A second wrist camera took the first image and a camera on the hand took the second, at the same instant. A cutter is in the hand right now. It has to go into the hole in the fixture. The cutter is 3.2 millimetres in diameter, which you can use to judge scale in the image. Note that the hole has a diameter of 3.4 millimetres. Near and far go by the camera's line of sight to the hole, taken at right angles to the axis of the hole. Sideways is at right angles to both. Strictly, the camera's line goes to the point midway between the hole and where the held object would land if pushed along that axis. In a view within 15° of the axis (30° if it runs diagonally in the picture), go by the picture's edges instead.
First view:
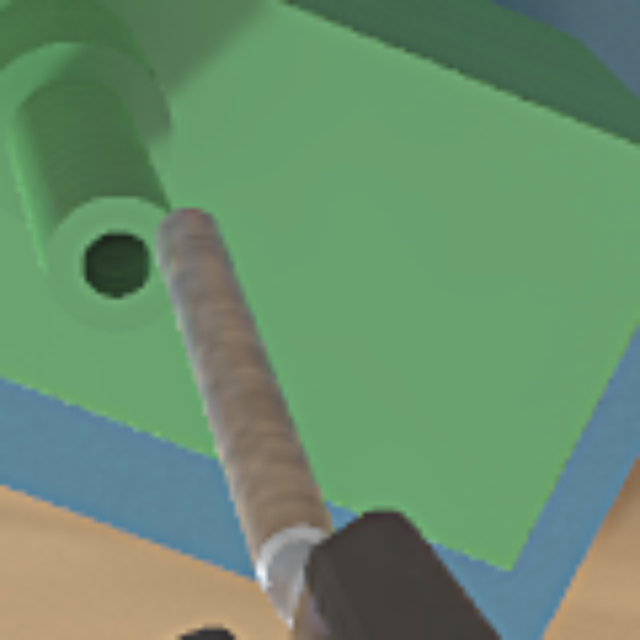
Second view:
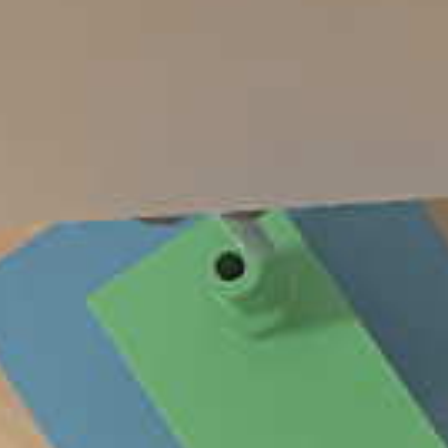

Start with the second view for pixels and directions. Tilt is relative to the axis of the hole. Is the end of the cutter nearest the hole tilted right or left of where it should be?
right
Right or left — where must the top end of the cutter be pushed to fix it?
It must be pushed to the right.
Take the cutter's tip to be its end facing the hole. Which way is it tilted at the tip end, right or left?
right
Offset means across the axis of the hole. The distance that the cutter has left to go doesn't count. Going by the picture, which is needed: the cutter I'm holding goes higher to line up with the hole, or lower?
lower
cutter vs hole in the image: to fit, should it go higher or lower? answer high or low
low
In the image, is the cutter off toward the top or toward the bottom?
Top
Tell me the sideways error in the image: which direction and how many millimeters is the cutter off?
Right, 3.8 mm
